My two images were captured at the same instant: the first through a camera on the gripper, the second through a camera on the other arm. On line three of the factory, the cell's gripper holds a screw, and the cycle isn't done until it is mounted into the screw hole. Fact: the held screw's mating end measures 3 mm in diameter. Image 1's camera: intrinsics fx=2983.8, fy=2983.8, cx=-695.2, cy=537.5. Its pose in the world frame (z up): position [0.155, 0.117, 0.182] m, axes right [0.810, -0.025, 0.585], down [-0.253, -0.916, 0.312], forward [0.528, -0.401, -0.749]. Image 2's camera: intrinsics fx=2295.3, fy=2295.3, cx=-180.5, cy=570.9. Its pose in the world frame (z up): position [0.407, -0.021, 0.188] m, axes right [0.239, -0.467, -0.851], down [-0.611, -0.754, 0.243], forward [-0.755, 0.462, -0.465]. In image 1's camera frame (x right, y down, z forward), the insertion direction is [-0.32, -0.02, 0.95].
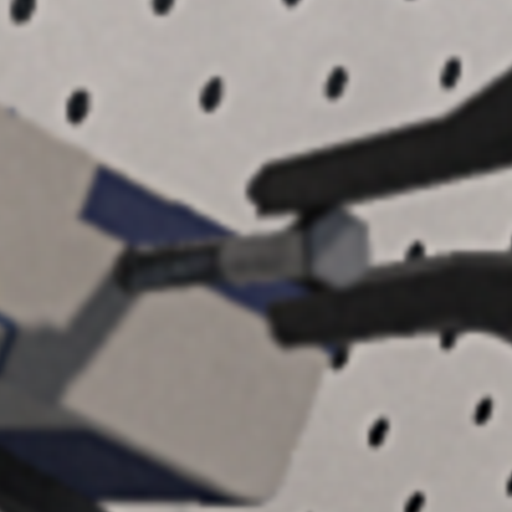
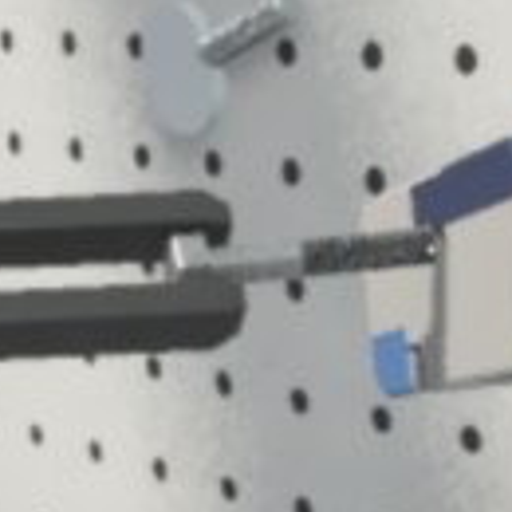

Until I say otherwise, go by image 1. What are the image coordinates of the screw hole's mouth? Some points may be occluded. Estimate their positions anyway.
(135, 270)
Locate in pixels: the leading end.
(139, 270)
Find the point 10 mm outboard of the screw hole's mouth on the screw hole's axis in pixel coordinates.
(230, 260)
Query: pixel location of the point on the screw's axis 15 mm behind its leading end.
(286, 254)
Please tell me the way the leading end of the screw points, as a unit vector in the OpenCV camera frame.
[-0.32, -0.02, 0.95]
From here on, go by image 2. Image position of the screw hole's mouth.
(439, 244)
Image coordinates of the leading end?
(433, 245)
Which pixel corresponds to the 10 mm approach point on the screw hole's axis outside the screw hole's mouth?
(308, 257)
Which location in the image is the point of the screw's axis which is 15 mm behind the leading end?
(236, 265)
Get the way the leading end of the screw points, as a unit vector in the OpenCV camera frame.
[0.99, -0.11, 0.07]
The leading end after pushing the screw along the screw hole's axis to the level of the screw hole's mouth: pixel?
(439, 245)
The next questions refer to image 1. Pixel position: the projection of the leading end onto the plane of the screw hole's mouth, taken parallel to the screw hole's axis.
(135, 270)
